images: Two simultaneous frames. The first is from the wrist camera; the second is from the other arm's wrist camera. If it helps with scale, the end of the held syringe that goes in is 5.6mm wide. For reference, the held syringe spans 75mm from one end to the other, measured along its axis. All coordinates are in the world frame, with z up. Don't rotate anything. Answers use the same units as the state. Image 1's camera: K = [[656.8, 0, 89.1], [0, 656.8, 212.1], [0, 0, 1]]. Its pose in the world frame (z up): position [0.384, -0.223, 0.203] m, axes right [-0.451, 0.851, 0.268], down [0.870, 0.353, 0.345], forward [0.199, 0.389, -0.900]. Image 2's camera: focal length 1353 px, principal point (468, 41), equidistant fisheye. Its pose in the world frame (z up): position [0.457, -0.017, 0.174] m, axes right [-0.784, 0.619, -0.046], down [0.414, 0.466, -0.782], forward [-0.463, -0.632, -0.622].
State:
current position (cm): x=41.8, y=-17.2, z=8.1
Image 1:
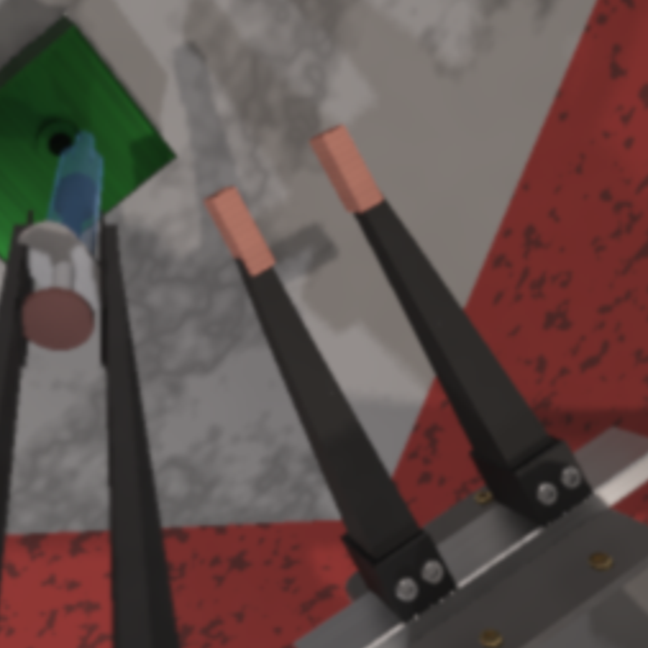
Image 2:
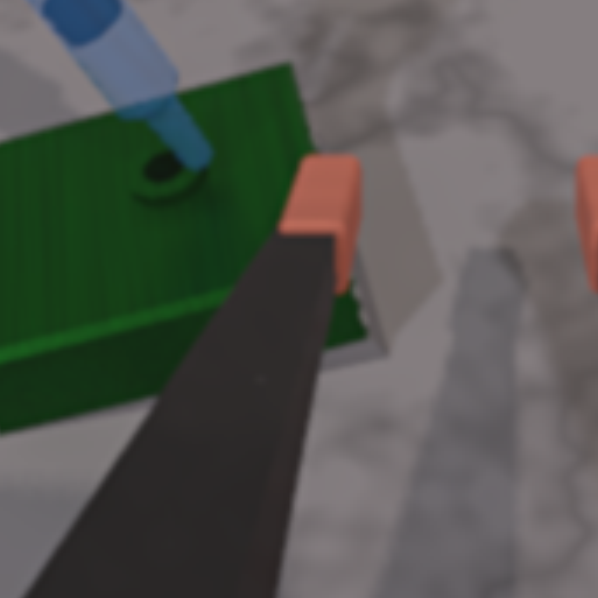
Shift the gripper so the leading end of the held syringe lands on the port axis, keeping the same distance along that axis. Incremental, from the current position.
x=0.5, y=-0.5, z=-0.1
